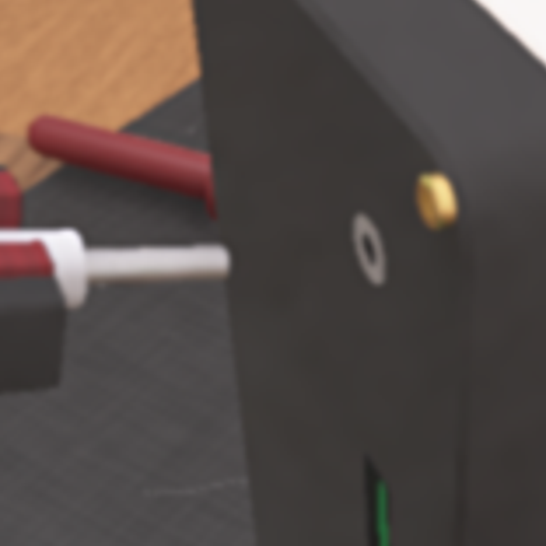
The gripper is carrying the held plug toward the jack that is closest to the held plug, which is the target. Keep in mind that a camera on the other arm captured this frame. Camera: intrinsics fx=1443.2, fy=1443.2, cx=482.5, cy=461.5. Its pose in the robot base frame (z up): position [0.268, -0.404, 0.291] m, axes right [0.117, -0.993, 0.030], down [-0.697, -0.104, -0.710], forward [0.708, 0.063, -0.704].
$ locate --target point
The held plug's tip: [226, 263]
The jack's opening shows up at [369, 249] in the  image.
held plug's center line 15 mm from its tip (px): [101, 268]
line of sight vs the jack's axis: 71°
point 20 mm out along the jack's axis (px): [217, 292]
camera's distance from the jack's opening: 18.2 cm
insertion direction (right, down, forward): [0.88, -0.31, 0.35]
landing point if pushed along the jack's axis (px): [368, 224]
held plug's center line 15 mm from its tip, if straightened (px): [103, 297]

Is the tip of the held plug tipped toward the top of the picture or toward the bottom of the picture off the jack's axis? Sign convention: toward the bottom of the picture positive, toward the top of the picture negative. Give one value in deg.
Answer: 12

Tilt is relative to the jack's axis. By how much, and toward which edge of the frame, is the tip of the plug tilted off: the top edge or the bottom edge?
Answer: 12° toward the bottom edge

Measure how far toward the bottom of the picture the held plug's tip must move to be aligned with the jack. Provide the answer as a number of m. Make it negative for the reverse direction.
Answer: 0.003

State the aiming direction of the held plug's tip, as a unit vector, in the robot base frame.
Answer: [0.53, -0.81, -0.25]

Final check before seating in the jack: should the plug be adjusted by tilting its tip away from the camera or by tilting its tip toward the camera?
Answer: It should be adjusted by tilting its tip 8° toward the camera.

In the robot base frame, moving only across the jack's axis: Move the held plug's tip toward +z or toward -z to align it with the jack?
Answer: -z

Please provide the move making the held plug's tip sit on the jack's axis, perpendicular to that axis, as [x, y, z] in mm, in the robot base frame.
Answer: [0.0, 0.0, -3.8]

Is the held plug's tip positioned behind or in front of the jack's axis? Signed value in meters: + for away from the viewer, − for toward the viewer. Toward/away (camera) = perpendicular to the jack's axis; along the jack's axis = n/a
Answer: -0.002

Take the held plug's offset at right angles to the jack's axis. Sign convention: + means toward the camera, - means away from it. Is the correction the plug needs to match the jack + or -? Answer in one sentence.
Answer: The correction is -.
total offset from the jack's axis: 0.004 m
